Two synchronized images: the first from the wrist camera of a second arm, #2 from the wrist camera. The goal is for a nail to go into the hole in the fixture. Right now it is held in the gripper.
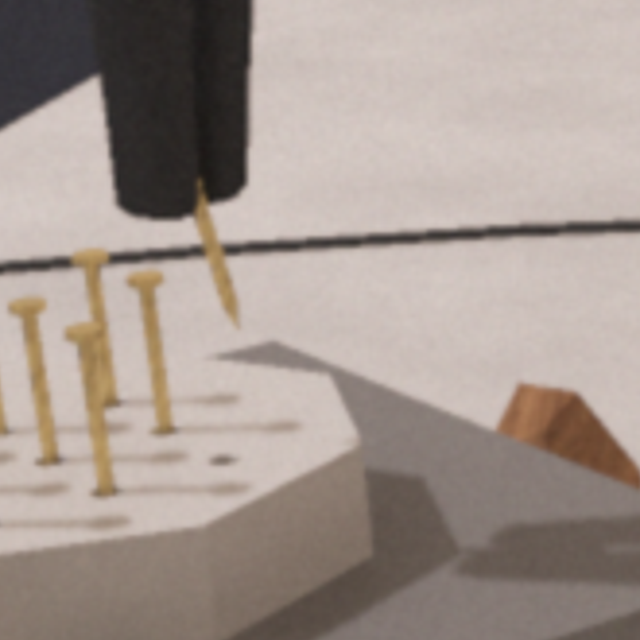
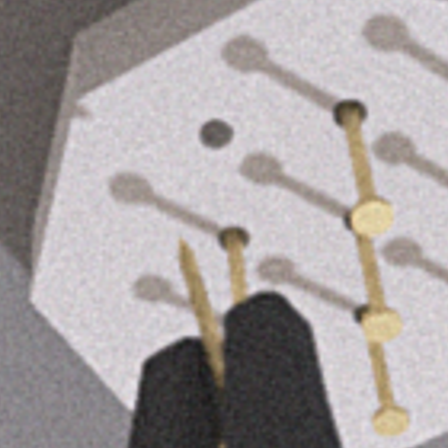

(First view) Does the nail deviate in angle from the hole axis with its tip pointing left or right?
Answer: Right
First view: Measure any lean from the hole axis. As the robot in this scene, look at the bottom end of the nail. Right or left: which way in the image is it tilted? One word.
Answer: right
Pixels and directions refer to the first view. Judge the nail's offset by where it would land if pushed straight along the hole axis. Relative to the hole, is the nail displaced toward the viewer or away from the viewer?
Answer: Away from the viewer
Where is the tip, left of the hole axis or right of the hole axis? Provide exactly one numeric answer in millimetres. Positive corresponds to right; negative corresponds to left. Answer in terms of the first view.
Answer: +3.2
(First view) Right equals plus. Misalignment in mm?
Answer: 3.2 mm
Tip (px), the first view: (238, 329)
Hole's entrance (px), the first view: (224, 459)
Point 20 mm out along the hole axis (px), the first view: (201, 281)
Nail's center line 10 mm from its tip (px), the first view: (210, 241)
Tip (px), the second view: (180, 236)
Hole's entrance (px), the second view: (215, 134)
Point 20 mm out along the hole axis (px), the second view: (228, 253)
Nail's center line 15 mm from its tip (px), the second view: (213, 344)
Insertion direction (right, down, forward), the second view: [-0.07, -0.68, 0.73]
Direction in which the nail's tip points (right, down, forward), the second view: [-0.23, -0.73, 0.64]
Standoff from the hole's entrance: 13.2 mm
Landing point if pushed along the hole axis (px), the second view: (174, 159)
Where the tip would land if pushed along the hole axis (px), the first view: (252, 443)
